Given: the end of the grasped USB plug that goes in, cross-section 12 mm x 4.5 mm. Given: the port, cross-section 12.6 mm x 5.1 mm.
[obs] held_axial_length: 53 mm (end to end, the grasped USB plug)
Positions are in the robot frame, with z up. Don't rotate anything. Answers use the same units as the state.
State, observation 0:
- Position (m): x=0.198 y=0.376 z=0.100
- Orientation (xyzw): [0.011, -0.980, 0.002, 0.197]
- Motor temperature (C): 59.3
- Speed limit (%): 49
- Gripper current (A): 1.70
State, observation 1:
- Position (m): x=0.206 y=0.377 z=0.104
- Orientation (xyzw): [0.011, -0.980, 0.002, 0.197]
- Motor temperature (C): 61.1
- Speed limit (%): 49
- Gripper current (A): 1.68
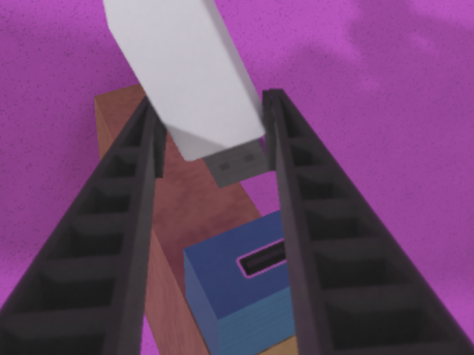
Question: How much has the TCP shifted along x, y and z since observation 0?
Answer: x=0.008 y=0.001 z=0.004
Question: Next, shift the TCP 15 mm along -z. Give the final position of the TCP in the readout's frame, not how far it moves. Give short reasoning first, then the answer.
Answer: Now at x=0.206 y=0.377 z=0.104
Move by x=0.000 y=0.000 z=-0.015
x: 0.206 + 0.000 = 0.206
y: 0.377 + 0.000 = 0.377
z: 0.104 - 0.015 = 0.089
Answer: x=0.206 y=0.377 z=0.089
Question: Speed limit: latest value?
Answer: 49%
